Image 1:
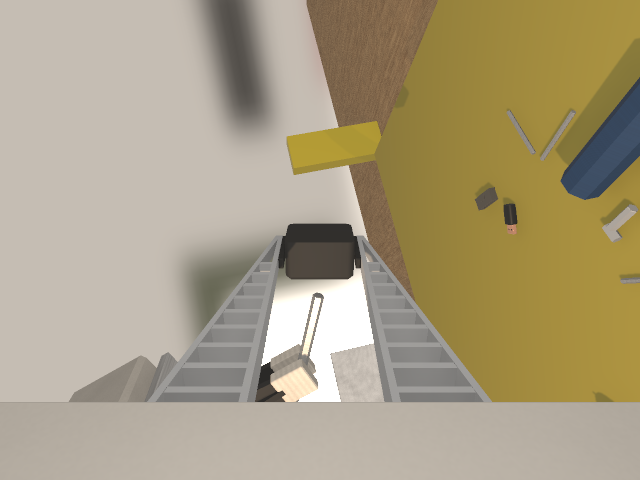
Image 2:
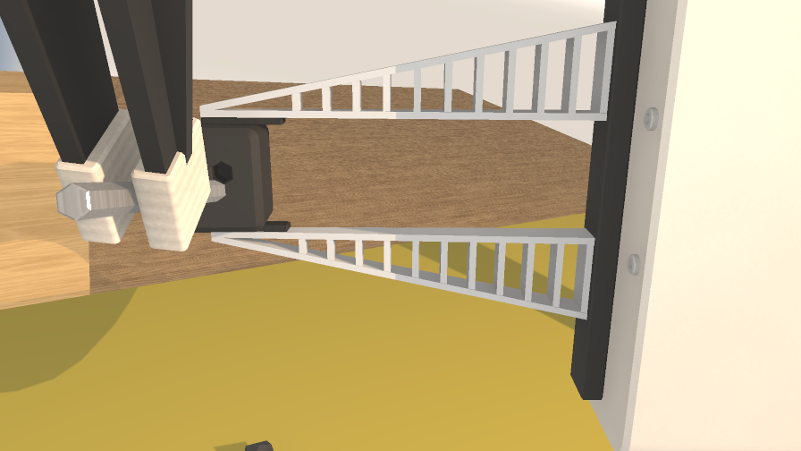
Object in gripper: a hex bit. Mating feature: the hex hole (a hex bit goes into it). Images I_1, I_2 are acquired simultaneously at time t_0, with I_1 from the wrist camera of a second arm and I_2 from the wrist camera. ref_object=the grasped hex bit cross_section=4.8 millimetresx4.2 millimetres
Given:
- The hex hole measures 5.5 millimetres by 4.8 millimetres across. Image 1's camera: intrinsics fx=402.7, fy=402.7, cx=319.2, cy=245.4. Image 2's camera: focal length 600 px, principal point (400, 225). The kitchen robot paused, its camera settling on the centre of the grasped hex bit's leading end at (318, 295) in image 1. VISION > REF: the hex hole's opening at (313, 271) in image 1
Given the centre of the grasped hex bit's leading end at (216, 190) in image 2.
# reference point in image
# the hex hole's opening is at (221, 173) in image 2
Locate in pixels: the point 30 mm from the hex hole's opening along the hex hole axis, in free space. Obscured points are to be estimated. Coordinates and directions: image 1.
(314, 334)
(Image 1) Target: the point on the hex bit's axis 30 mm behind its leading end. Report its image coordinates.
(304, 353)
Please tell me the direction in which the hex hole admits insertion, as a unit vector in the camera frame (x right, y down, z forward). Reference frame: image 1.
[0.00, -0.93, -0.36]
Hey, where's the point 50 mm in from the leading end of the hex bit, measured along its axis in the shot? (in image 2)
(115, 198)
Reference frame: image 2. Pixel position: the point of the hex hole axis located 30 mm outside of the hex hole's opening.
(184, 203)
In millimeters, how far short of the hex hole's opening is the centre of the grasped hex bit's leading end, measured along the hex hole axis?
10 mm
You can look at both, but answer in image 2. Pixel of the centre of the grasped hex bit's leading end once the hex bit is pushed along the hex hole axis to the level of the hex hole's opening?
(226, 181)
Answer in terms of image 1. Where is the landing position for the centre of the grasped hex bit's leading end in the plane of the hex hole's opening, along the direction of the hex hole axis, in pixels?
(318, 272)
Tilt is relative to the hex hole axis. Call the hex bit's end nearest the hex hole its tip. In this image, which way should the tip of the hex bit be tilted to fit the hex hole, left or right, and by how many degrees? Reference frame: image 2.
Left, 1.8 degrees
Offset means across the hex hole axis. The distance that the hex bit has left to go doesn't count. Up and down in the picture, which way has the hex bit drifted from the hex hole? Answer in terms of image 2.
Down
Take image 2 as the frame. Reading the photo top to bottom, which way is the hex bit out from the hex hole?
Toward the bottom
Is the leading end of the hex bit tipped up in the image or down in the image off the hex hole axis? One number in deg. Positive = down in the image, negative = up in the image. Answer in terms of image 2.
+11.8
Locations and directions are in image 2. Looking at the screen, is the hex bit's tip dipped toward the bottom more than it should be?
Yes
